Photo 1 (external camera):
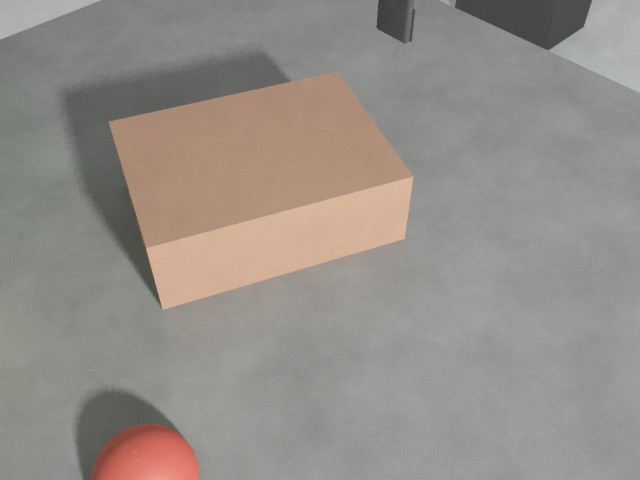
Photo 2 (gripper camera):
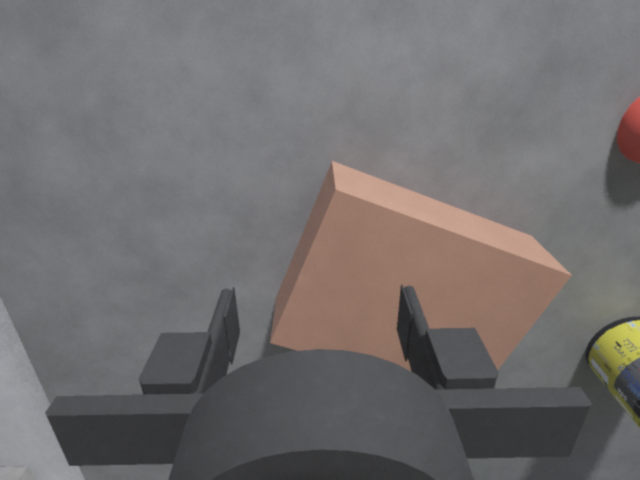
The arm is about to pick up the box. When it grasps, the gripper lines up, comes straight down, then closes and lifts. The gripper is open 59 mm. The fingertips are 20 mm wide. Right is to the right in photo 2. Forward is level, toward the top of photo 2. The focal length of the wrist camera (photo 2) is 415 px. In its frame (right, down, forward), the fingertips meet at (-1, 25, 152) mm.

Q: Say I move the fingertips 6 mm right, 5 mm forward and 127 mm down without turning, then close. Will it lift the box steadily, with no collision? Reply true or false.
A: false

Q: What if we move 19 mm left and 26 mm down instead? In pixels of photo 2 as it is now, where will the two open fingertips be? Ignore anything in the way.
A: (202, 272) and (342, 270)

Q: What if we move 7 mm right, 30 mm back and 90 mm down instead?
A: (279, 258) and (379, 256)

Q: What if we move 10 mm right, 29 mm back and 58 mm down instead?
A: (279, 287) and (391, 285)

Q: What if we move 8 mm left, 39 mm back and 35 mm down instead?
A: (241, 330) and (362, 328)
